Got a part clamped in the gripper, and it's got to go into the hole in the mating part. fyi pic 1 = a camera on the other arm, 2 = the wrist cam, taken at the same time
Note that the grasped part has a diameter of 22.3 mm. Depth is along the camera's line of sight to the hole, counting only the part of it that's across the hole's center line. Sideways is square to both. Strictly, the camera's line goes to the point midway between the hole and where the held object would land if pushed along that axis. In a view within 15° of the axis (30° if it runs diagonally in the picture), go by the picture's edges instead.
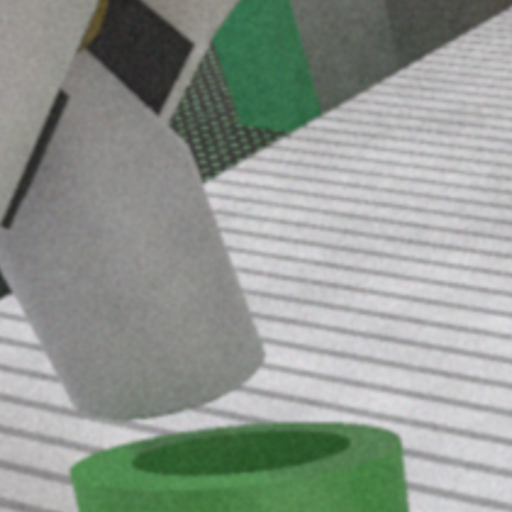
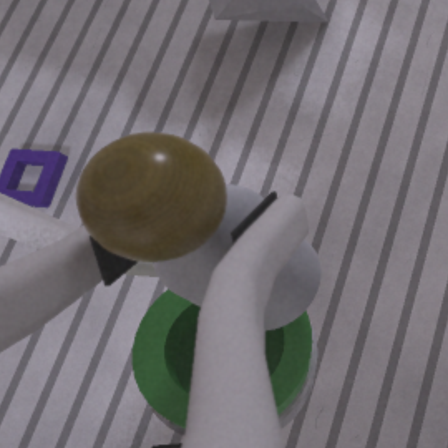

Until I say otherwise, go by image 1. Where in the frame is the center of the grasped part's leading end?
(172, 376)
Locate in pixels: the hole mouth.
(245, 451)
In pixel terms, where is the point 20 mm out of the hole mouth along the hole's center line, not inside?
(216, 276)
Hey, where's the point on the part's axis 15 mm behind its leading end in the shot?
(120, 259)
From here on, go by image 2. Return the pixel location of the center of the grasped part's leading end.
(270, 280)
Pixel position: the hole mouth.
(226, 344)
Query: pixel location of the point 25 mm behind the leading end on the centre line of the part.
(216, 241)
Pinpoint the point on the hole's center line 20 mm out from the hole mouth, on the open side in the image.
(216, 325)
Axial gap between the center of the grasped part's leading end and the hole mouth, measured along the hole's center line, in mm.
7.6 mm
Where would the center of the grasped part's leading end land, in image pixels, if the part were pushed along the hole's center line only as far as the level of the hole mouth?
(271, 289)
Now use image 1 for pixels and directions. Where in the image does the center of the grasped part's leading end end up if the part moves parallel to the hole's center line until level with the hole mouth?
(183, 435)
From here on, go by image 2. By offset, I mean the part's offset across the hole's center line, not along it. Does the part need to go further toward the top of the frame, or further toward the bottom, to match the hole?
Further toward the bottom
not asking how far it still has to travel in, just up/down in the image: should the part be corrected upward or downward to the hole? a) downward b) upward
a
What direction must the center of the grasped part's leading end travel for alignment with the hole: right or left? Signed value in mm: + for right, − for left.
-7.1
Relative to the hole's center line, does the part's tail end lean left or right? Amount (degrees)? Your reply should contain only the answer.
19.6° left
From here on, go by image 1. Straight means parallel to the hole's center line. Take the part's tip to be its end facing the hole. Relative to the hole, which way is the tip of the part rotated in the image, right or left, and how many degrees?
Right, 11.4 degrees
